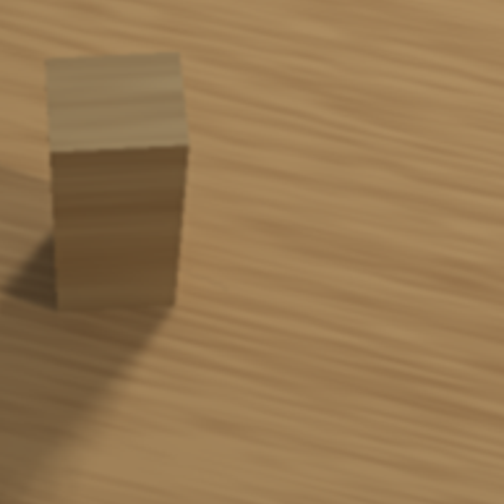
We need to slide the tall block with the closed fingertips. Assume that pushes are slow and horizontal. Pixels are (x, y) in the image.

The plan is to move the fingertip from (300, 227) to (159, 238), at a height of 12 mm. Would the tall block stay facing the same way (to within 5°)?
Yes
